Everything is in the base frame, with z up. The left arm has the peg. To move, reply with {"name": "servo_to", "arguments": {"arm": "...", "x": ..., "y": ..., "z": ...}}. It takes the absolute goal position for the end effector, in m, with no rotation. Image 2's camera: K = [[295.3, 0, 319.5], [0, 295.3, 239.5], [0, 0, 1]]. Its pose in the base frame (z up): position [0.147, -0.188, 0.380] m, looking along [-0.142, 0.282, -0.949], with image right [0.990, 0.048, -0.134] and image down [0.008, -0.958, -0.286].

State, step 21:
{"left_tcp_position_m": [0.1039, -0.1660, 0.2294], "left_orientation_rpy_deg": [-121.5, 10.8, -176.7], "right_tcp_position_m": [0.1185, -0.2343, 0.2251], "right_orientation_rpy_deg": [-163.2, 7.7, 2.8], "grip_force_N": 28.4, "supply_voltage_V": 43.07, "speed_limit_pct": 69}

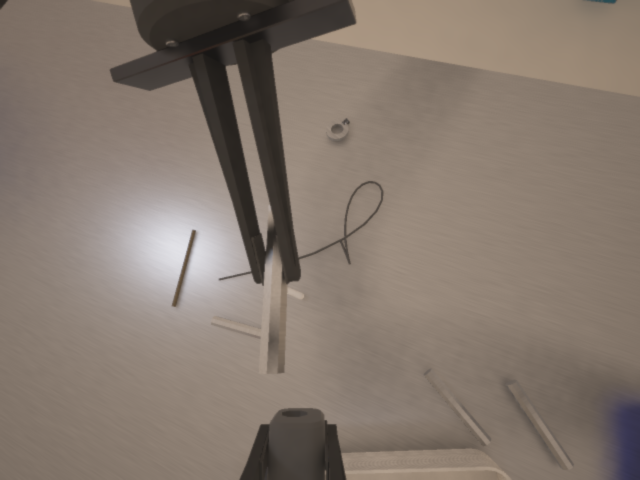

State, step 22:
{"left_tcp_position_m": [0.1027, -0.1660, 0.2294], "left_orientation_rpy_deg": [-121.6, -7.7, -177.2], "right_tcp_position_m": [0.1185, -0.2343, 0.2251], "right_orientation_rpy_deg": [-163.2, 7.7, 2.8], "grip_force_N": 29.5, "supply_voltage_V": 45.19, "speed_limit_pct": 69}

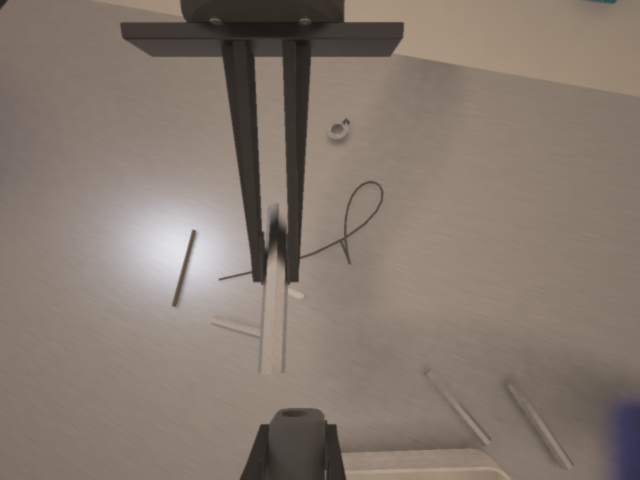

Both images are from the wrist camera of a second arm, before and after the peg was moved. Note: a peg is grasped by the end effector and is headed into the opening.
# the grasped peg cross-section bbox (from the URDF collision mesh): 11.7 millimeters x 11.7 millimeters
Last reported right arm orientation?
[-163.2, 7.7, 2.8]

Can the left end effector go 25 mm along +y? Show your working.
Now at [0.1027, -0.1660, 0.2294]
Move by [0.0000, 0.0250, 0.0000]
x: 0.1027 + 0.0000 = 0.1027
y: -0.1660 + 0.0250 = -0.1410
z: 0.2294 + 0.0000 = 0.2294
Answer: {"name": "servo_to", "arguments": {"arm": "left", "x": 0.1027, "y": -0.1410, "z": 0.2294}}
